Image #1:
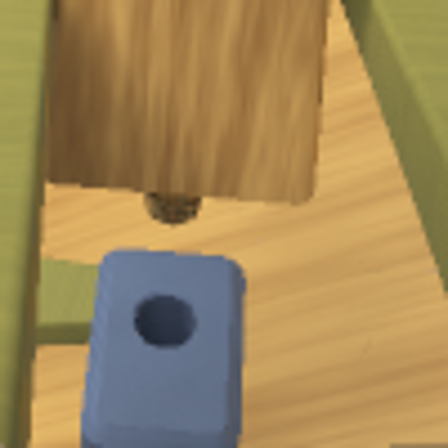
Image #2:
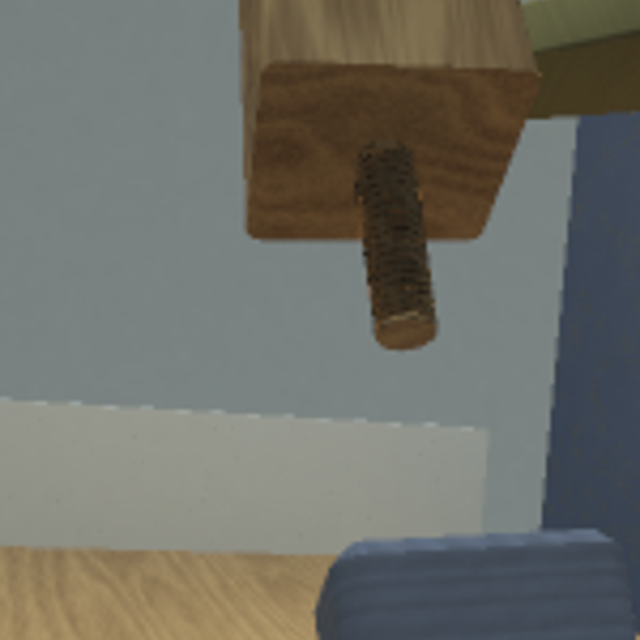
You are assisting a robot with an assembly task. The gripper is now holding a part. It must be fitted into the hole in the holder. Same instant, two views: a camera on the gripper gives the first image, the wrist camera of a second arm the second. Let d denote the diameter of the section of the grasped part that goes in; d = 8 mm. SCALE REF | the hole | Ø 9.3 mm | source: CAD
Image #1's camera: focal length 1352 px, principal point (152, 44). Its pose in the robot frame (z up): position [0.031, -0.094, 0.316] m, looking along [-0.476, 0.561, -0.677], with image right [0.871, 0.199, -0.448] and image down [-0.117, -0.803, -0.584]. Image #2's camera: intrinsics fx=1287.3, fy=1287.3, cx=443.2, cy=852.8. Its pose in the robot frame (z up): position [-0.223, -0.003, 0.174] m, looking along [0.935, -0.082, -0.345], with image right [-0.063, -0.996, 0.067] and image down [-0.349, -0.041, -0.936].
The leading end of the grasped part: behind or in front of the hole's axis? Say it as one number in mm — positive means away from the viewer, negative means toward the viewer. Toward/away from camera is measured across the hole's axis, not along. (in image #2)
-0.5

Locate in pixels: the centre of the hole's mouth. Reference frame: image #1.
(166, 319)

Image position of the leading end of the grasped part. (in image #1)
(172, 202)

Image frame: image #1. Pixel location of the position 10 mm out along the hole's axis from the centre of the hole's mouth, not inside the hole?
(169, 281)

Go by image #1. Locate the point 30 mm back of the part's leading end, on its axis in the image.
(186, 49)

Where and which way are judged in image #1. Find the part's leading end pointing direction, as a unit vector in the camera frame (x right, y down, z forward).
[-0.04, 0.69, 0.72]

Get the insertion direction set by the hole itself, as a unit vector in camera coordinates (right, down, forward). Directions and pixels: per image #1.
[-0.04, 0.69, 0.72]

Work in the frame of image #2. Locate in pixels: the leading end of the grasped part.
(406, 335)

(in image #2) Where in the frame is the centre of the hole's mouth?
(436, 564)

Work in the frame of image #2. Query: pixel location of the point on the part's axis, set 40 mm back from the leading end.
(366, 34)

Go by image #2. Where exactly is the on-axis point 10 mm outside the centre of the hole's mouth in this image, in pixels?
(425, 483)

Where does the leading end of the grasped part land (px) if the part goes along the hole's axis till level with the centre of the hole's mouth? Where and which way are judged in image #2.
(437, 562)

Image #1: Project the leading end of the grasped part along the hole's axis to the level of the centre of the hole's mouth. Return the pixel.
(162, 319)
